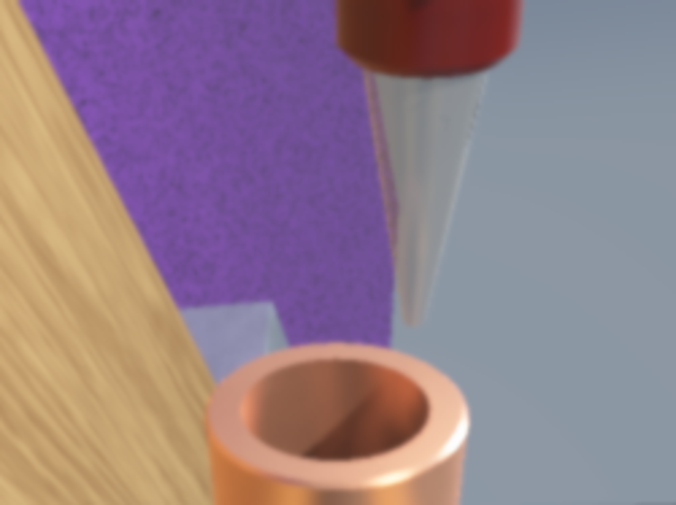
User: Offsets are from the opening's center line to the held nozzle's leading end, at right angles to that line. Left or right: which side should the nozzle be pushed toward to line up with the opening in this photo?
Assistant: left
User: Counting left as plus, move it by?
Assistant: 7.3 mm
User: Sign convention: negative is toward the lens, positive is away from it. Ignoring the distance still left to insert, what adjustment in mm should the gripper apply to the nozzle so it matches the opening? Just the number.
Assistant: -11.4
